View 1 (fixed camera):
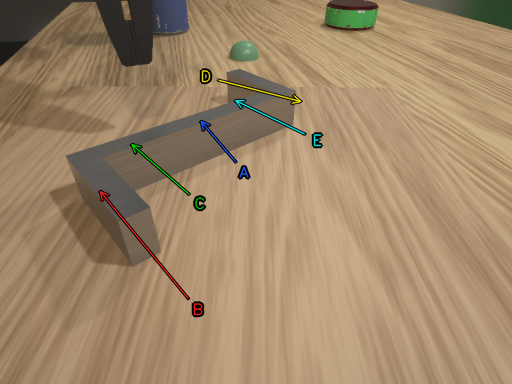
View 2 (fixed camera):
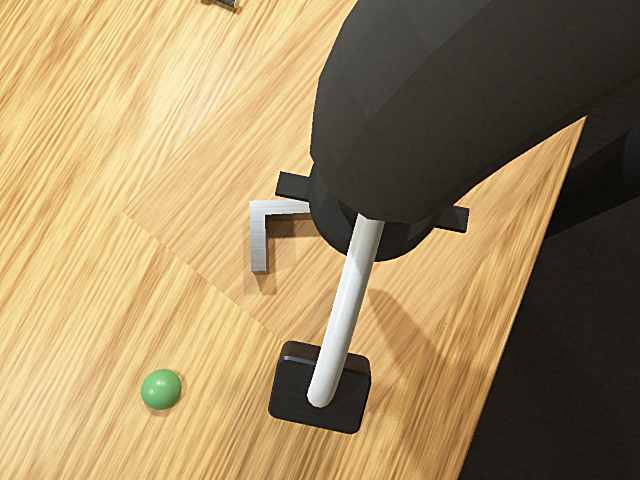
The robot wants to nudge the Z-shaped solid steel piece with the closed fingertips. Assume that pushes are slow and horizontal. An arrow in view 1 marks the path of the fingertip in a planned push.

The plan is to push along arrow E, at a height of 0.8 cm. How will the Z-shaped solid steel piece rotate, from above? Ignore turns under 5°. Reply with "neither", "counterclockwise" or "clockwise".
counterclockwise

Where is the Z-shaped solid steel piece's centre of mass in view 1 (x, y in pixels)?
[202, 137]
